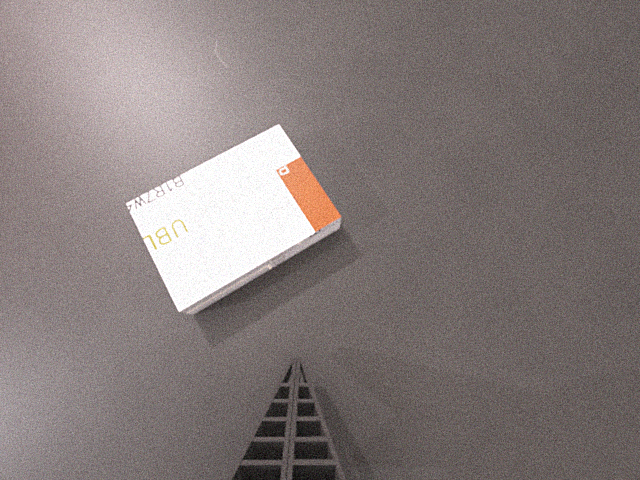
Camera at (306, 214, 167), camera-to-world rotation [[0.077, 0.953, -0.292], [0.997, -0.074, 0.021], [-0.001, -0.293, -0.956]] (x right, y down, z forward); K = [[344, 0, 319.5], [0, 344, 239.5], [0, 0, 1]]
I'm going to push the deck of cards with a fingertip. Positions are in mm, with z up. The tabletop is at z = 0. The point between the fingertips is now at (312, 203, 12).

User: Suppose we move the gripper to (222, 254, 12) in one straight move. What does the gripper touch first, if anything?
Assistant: Nothing
